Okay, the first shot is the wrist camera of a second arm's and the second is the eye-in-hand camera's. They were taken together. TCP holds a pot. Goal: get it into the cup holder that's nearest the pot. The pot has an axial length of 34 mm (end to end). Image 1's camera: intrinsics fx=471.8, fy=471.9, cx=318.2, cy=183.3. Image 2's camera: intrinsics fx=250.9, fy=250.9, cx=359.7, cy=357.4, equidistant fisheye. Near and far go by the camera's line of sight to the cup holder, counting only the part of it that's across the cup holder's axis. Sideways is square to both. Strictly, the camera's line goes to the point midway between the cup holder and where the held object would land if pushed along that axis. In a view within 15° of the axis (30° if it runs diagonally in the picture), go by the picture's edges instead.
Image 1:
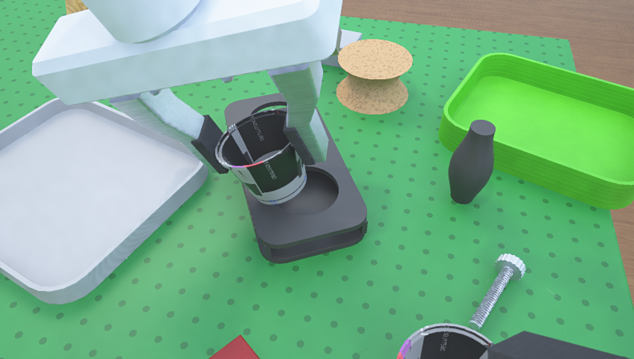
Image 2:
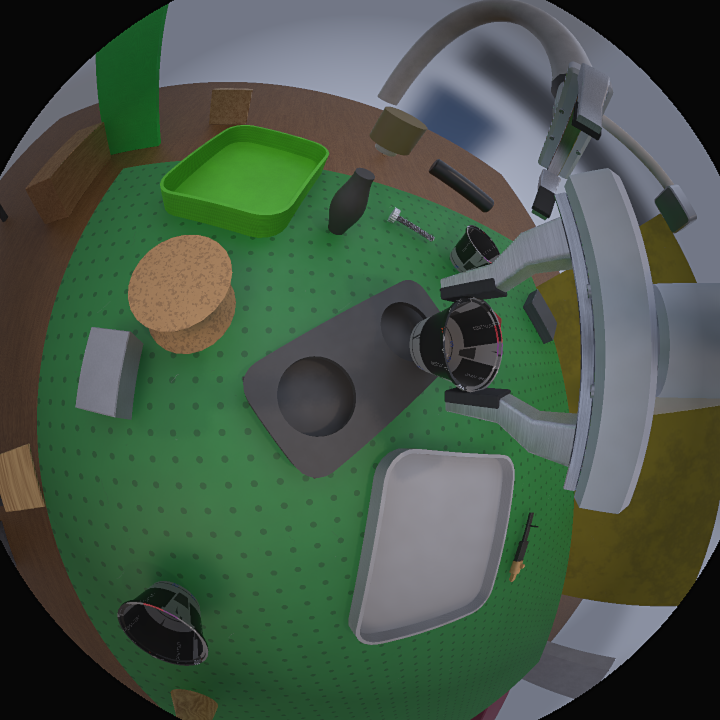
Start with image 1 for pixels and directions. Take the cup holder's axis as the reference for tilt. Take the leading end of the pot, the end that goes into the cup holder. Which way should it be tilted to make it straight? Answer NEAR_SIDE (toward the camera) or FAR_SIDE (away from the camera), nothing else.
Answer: FAR_SIDE
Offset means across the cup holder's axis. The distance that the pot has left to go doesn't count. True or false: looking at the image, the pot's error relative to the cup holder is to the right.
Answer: False
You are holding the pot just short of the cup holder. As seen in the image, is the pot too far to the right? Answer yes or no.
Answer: No
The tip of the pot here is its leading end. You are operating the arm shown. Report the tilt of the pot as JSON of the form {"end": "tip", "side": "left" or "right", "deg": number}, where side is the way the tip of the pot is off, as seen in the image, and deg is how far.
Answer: {"end": "tip", "side": "right", "deg": 16.3}
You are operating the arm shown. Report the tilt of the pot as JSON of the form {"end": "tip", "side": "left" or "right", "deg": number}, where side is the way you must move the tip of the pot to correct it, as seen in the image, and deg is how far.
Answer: {"end": "tip", "side": "left", "deg": 16.3}
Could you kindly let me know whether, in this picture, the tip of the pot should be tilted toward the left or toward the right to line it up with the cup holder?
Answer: The tip should be tilted toward the left.
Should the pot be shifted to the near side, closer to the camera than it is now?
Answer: No
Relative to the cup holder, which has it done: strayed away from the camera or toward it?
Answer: toward
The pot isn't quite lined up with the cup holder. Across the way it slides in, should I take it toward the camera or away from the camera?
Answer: away
